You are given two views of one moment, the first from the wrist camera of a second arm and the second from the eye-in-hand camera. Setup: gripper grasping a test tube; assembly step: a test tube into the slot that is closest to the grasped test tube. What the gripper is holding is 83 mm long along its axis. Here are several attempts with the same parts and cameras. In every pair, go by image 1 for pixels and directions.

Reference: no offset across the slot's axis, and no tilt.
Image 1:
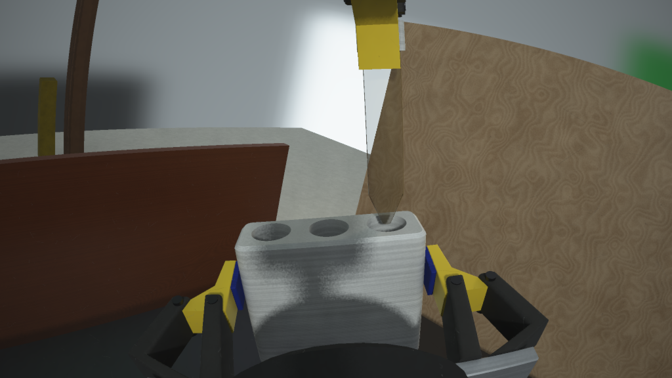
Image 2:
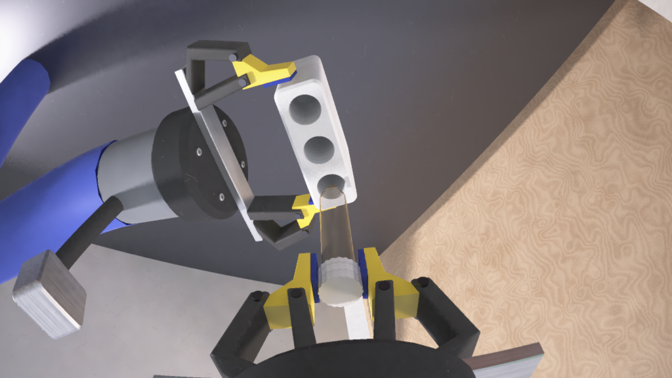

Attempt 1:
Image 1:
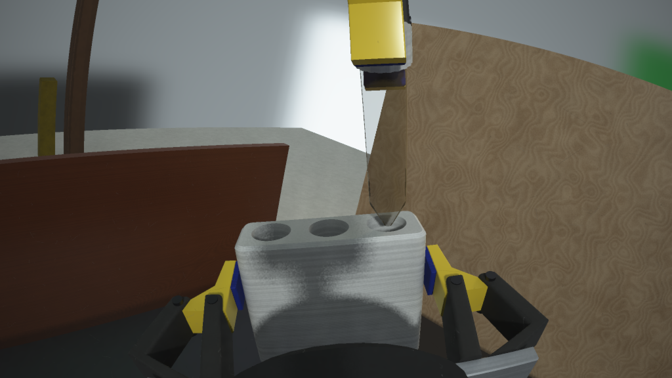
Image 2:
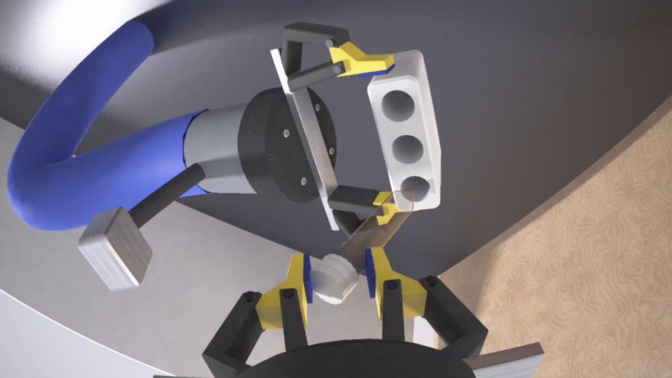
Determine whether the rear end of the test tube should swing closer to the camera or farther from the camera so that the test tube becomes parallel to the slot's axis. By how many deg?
Farther, 21 degrees
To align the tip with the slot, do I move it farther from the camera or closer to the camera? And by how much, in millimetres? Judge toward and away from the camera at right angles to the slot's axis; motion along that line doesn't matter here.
Farther, 2.1 mm
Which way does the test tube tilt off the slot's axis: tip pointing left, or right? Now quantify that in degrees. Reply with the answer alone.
0 degrees
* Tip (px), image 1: x=388, y=223
